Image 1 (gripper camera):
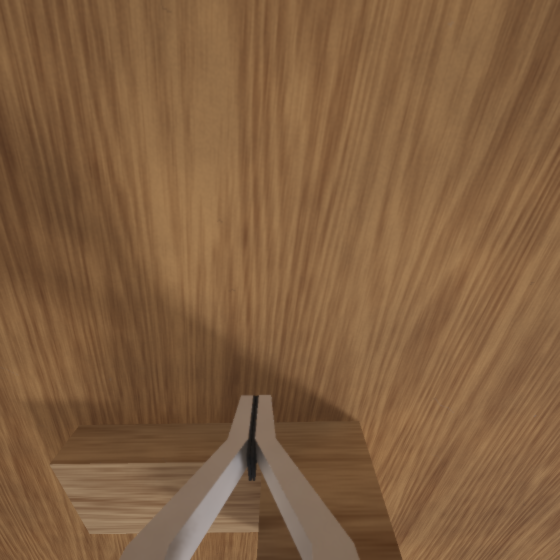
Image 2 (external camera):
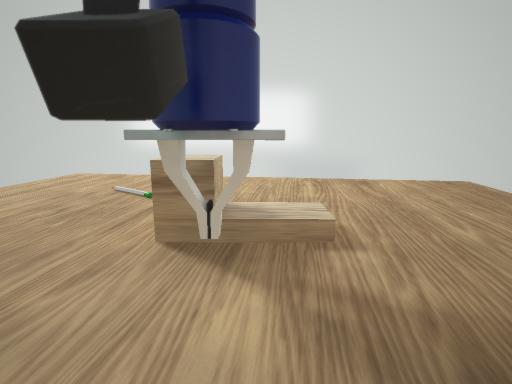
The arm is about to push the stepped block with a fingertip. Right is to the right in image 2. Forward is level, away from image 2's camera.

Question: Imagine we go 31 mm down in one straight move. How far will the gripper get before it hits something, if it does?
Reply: About 16 mm
